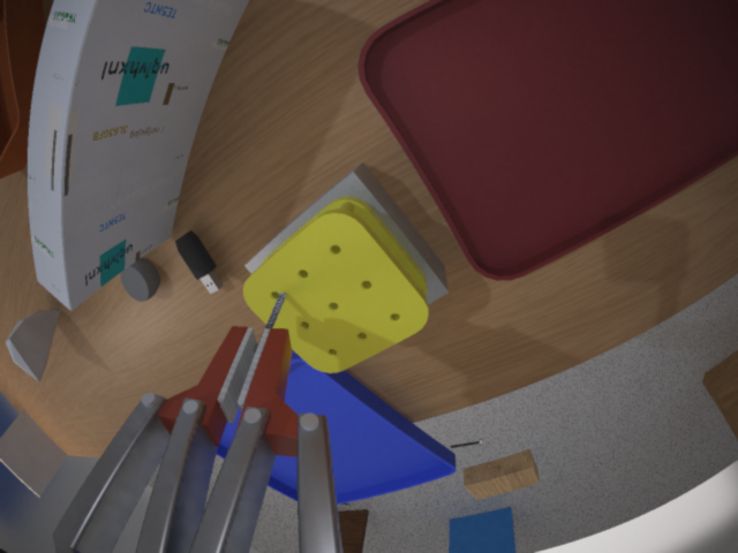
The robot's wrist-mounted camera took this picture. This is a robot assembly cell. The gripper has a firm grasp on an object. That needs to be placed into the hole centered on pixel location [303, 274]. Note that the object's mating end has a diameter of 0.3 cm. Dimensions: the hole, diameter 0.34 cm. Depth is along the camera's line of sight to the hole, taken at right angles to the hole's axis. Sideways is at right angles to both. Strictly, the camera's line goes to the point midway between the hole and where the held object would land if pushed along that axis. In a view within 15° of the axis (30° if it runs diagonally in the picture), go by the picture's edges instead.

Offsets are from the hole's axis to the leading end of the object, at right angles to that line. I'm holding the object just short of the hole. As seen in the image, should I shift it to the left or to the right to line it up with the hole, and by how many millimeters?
To the right, 3 mm
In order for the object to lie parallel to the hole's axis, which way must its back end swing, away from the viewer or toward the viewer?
toward
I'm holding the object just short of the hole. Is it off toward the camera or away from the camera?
It's off away from the camera.
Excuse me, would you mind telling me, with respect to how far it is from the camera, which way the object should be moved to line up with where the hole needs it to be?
Nearer the camera
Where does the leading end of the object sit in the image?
[283, 294]
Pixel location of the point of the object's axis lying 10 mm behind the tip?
[274, 314]
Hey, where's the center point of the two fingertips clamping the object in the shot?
[262, 339]
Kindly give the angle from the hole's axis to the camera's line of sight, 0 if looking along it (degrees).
34
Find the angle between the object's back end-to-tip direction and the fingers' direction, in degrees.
22
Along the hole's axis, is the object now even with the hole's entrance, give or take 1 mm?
yes
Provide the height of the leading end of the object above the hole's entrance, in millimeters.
1
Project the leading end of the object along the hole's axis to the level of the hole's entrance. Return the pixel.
[283, 293]
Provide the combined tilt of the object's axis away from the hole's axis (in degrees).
21
